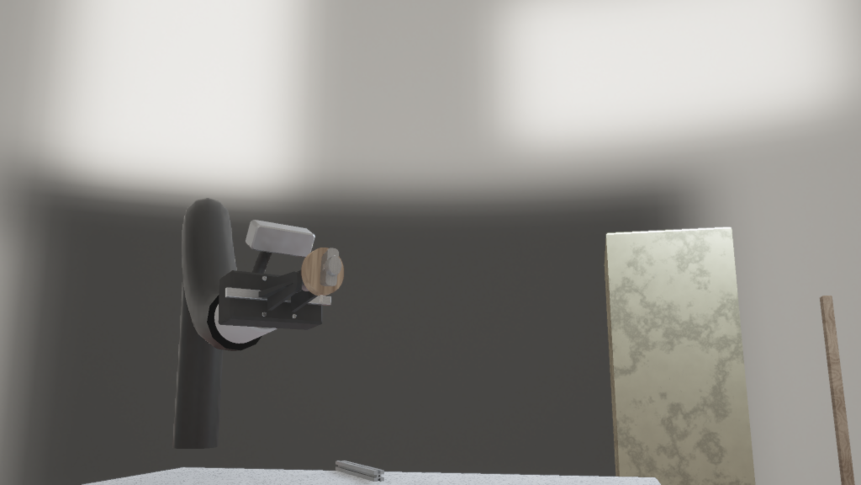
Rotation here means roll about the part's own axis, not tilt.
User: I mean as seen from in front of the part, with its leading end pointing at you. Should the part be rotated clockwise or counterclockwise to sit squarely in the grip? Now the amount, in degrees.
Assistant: 5° counterclockwise
